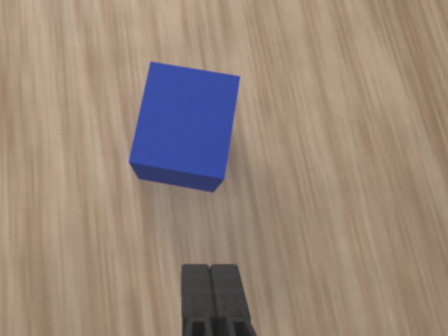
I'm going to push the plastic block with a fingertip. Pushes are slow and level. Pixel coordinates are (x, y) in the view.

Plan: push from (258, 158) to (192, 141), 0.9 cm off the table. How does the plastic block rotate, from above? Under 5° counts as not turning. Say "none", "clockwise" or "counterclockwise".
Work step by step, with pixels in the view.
In the view, it goes mostly left.
The center of mass is at (184, 132). Projected to the push's height, it's at (183, 139).
The push's line passes through the center of mass.
Pushing left, through the center of mass, slides it with almost no turn.
Answer: none
